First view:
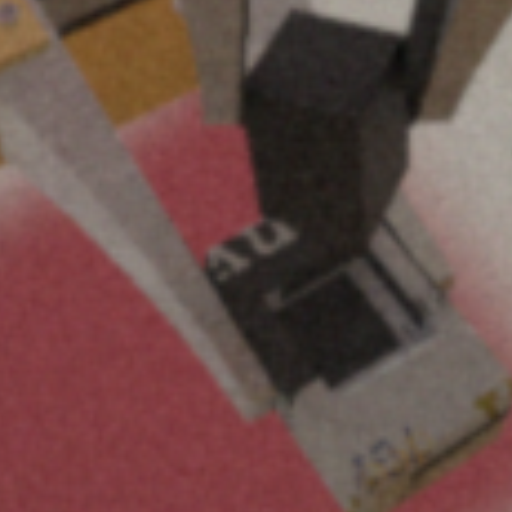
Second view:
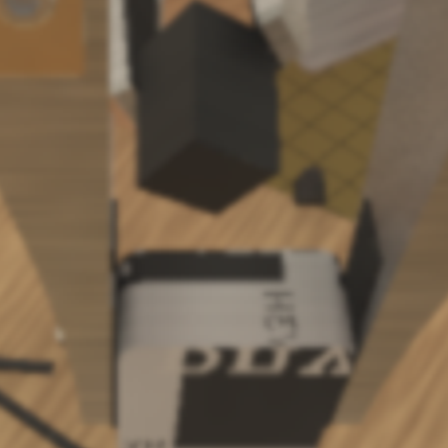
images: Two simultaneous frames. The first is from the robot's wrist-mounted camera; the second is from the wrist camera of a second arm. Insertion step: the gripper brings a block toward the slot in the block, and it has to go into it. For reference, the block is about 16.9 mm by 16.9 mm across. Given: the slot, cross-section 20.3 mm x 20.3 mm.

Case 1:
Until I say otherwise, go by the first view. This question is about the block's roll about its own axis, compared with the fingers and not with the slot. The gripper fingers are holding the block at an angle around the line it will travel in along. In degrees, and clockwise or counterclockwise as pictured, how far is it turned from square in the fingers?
28 degrees, clockwise
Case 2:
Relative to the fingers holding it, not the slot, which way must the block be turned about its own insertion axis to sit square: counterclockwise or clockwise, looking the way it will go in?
Counterclockwise
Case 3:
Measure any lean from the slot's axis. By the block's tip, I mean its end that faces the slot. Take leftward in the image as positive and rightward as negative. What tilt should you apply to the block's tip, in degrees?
8°
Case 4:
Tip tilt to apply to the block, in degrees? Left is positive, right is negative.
+8°
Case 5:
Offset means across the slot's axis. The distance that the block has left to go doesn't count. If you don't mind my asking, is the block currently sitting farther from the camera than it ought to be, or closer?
farther
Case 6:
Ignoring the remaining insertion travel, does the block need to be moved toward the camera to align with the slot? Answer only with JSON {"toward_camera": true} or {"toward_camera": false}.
{"toward_camera": true}
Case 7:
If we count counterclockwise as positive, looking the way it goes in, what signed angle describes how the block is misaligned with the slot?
32°
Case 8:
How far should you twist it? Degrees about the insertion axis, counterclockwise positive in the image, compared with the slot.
-32
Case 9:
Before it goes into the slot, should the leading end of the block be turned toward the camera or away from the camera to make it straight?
away
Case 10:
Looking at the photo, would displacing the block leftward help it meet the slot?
No
